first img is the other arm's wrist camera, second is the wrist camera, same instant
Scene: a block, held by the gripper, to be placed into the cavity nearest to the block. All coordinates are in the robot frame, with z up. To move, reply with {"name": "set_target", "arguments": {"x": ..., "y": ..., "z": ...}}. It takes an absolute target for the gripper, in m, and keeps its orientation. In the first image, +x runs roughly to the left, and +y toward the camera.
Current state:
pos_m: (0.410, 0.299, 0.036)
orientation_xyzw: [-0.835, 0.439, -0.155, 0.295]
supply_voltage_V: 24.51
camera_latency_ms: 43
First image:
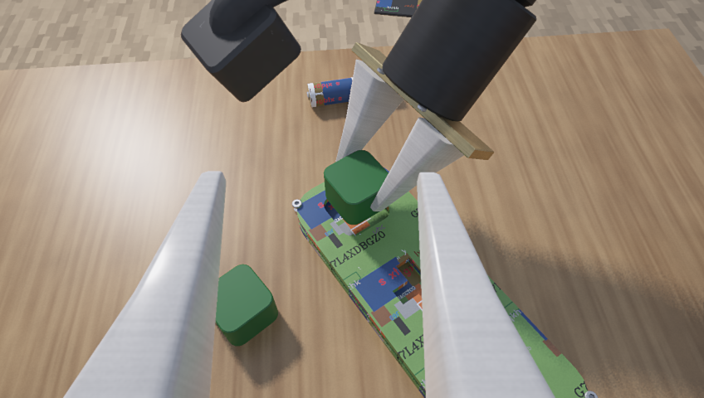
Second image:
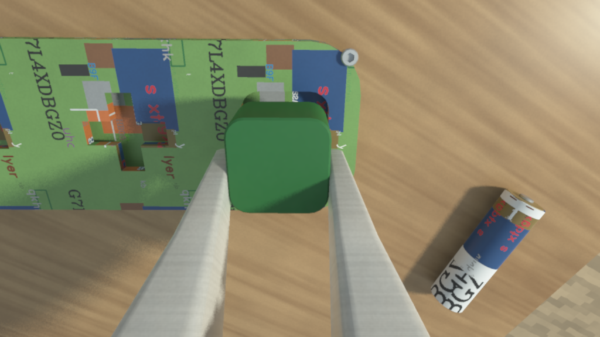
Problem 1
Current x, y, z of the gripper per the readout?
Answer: (0.410, 0.299, 0.036)
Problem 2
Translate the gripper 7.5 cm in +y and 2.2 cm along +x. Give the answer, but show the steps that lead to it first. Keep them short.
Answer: Now at (0.410, 0.299, 0.036)
Move by (0.022, 0.075, 0.000)
x: 0.410 + 0.022 = 0.432
y: 0.299 + 0.075 = 0.374
z: 0.036 + 0.000 = 0.036
Answer: {"name": "set_target", "arguments": {"x": 0.432, "y": 0.374, "z": 0.036}}
